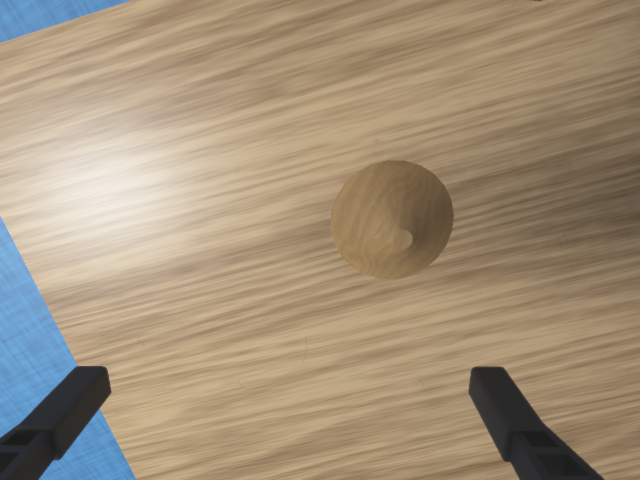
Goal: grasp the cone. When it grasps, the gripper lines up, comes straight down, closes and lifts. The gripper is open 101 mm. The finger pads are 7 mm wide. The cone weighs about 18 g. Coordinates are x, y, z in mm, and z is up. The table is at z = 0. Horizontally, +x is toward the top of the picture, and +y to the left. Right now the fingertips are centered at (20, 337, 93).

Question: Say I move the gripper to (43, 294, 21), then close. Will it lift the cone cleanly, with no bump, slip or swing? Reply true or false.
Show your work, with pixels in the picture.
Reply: Open fingertips: (284, 232) and (517, 231)
Their height above the table: 21 mm
Way in: clear.
The fingers overlap it by 7 mm from their tips.
They meet a corner or a slope.
That's too steep for friction to hold.
Answer: false

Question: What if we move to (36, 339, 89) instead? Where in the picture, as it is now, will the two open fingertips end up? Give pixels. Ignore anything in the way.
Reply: (100, 324) and (462, 324)

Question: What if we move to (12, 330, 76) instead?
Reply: (161, 369) and (470, 370)

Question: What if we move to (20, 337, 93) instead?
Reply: (109, 379) and (468, 380)

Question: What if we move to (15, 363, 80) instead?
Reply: (50, 365) and (367, 366)

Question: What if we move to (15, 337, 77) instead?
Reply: (137, 361) and (450, 361)
